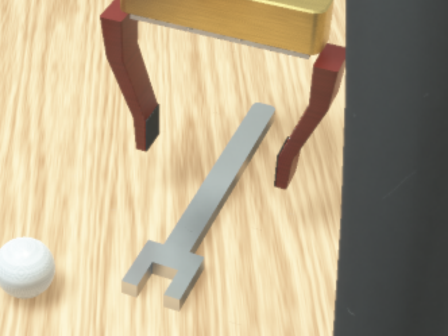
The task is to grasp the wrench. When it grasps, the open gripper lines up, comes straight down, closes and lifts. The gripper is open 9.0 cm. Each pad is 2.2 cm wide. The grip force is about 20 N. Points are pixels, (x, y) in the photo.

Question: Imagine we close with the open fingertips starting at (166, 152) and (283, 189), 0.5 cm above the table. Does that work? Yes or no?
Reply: Yes
